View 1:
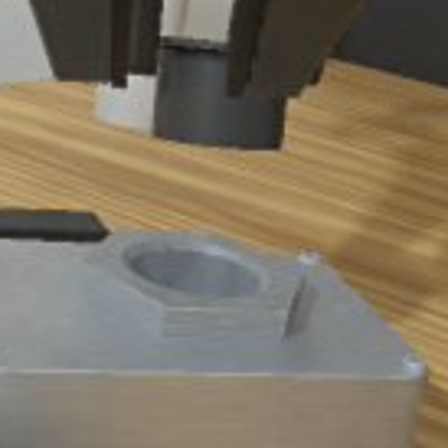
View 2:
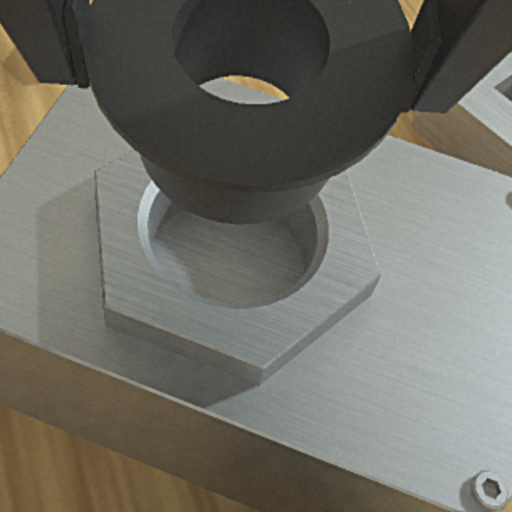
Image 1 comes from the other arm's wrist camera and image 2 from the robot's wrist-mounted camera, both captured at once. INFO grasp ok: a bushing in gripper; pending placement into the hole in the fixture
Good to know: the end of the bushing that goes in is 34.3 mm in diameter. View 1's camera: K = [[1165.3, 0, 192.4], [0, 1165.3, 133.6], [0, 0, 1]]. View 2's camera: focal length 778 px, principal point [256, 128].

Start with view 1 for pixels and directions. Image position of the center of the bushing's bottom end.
[216, 141]
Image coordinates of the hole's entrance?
[196, 266]
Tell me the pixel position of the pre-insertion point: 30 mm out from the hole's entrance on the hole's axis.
[215, 157]
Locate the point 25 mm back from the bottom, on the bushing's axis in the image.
[225, 45]
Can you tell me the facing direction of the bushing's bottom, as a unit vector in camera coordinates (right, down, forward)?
[-0.09, 0.99, 0.08]
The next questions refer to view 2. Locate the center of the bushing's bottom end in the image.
[239, 130]
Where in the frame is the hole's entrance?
[234, 220]
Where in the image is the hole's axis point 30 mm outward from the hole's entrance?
[252, 126]
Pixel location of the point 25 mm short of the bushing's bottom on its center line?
[250, 40]
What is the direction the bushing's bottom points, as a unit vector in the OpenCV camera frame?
[-0.08, 0.51, 0.86]
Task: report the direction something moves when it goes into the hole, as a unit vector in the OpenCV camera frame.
[-0.12, 0.64, 0.76]
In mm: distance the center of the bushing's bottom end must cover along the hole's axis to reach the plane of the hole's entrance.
33.1 mm
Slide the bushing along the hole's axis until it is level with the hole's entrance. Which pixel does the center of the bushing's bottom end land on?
[221, 236]
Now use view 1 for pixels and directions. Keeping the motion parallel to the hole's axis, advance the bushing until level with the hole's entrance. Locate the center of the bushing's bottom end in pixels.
[196, 260]
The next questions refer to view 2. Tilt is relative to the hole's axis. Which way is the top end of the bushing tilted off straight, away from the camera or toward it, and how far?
Toward the camera, 9.7 degrees
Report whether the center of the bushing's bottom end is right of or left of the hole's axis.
Left
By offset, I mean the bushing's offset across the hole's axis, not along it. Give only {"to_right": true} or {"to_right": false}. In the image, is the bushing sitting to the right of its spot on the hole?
{"to_right": false}
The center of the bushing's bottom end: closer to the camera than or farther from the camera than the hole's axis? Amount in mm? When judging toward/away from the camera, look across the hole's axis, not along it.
Closer, 4.1 mm
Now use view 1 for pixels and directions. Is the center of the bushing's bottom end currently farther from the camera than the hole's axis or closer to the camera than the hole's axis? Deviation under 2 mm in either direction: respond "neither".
Farther
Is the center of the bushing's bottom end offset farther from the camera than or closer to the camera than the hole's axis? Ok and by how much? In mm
Farther, 4.6 mm
